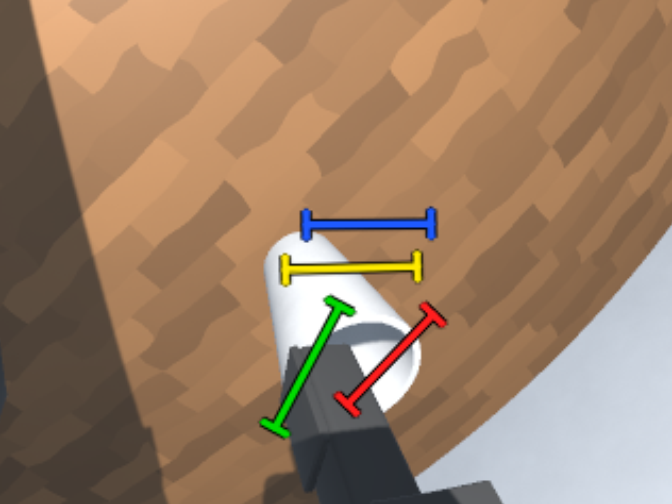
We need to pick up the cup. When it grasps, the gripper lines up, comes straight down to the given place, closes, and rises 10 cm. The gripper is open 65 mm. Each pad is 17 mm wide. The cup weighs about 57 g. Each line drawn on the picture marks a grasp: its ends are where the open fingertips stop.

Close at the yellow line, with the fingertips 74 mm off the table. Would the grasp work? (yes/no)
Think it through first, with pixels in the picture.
Open fingertips: (285, 269) and (417, 266)
Way in: clear.
The fingers overlap it by 30 mm from their tips.
They meet a corner or a slope.
That's too steep for friction to hold.
Answer: no
